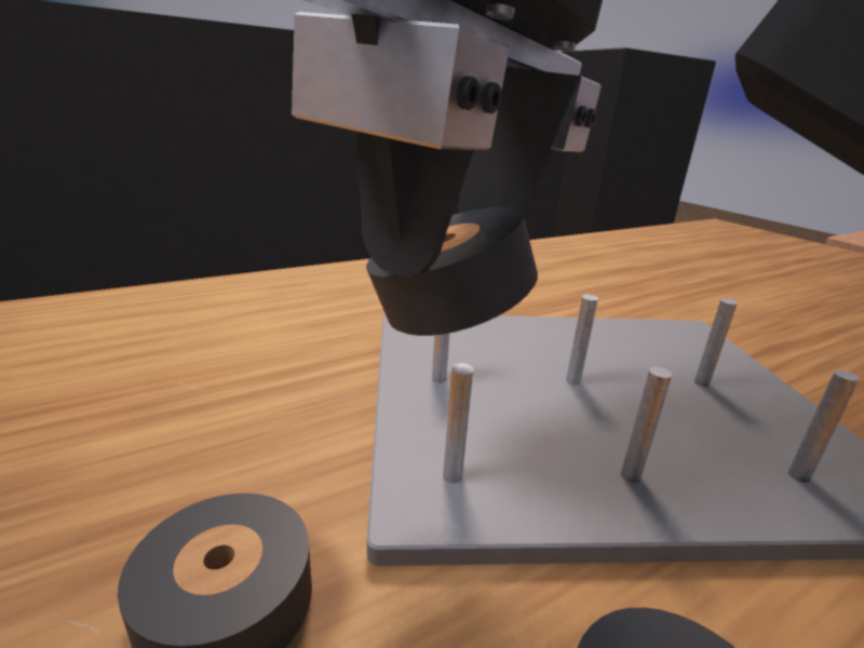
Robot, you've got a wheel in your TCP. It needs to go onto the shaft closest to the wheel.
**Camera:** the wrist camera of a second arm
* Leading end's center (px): (461, 295)
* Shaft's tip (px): (462, 368)
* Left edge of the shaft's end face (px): (451, 367)
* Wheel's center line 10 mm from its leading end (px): (450, 261)
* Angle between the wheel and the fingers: 27 degrees
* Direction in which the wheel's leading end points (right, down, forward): [0.32, 0.85, 0.42]
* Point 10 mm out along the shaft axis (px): (465, 337)
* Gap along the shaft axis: 22.2 mm
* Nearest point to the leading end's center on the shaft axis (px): (469, 295)
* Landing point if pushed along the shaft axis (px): (455, 369)

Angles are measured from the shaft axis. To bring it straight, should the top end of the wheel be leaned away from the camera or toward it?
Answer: Lean it 3 degrees away from the camera.

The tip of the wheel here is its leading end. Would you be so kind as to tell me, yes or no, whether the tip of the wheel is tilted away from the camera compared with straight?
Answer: Yes

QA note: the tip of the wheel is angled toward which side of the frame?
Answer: Right

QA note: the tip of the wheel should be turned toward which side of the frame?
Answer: Left

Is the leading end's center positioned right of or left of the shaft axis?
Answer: Left

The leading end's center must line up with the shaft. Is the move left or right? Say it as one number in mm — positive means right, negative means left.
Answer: 2.0

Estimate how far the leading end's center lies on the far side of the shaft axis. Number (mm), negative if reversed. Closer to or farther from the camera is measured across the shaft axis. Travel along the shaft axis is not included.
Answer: -0.6
